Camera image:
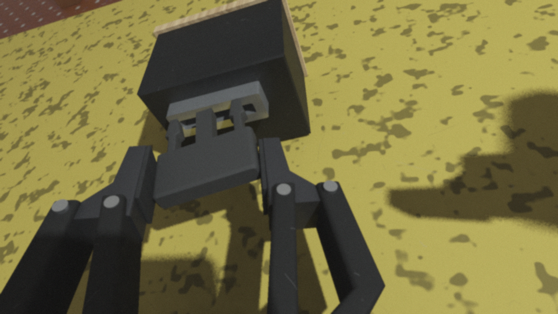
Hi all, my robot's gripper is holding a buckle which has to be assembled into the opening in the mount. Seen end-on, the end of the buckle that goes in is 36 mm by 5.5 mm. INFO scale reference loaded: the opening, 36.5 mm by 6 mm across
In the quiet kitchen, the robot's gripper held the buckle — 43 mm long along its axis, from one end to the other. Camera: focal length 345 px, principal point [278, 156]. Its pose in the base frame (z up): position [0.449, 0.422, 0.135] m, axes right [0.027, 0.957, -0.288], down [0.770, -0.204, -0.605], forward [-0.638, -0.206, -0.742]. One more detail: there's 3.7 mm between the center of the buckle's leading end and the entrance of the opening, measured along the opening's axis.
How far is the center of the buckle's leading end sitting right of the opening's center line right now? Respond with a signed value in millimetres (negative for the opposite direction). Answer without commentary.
-5.1
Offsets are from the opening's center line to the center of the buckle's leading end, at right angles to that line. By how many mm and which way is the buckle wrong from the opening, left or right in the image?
5.1 mm left
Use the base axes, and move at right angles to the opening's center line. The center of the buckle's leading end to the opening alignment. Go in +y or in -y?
+y
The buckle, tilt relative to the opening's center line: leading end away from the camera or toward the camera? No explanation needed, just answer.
away
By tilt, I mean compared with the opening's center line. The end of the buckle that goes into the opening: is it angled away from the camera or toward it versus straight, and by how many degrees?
Away from the camera, 7°
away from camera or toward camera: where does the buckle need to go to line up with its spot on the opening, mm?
away from camera, 4.3 mm
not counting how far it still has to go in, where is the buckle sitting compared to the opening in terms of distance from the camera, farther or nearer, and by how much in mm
nearer, 4.3 mm
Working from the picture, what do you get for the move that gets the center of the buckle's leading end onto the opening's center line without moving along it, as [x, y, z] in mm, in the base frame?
[0.0, 2.2, -6.3]
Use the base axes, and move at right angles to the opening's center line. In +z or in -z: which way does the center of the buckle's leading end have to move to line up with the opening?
-z
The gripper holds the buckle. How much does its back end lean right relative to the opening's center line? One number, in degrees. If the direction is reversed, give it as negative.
6
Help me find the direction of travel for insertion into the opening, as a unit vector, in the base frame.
[-1.00, 0.00, 0.00]
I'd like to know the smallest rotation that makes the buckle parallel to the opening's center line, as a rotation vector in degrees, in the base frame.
[0, 3, -9]
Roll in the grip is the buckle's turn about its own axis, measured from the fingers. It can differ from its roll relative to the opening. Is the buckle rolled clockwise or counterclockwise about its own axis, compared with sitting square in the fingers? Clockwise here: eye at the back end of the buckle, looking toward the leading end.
counterclockwise
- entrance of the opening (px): [217, 117]
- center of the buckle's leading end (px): [206, 114]
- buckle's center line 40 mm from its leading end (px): [207, 182]
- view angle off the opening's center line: 44°
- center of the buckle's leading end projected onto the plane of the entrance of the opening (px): [207, 108]
